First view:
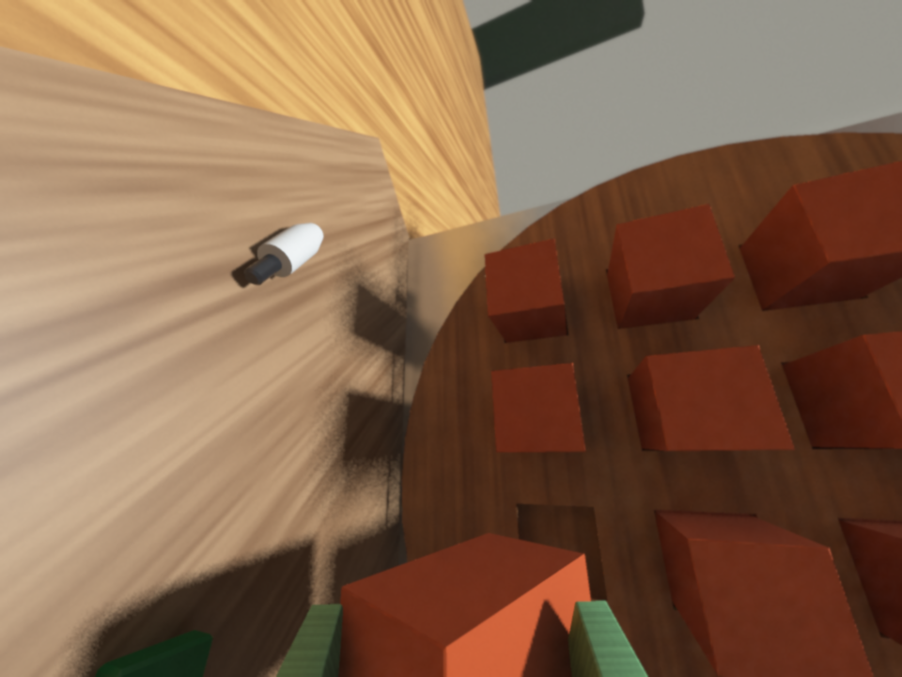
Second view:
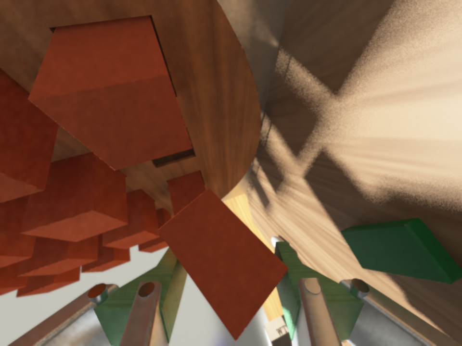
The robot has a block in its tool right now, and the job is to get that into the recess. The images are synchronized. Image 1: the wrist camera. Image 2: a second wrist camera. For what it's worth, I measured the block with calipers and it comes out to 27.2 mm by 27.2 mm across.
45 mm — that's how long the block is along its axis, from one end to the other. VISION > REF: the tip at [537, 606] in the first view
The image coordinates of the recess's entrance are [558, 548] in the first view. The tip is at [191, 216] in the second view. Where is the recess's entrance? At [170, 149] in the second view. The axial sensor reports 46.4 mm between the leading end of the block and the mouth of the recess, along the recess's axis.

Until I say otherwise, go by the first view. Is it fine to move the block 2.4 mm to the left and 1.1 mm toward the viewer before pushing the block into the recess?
Not yet. That move goes the wrong way. Swing the block's tail end 22° to the right and 8° toward the viewer, pivoting on its tip. Move the block 2.4 mm to the right and 1.1 mm toward the viewer. Then guide it straight in.
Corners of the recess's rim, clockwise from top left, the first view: [516, 503], [593, 506], [607, 601], [522, 589]
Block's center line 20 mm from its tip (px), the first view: [486, 645]
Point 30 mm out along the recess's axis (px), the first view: [553, 579]
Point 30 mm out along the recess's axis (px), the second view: [179, 190]
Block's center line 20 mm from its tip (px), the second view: [217, 247]
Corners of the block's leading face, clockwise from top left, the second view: [157, 229], [208, 187], [214, 206], [176, 239]
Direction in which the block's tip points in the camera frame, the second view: [-0.70, -0.62, 0.37]
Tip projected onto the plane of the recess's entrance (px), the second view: [174, 148]
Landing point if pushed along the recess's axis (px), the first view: [550, 548]
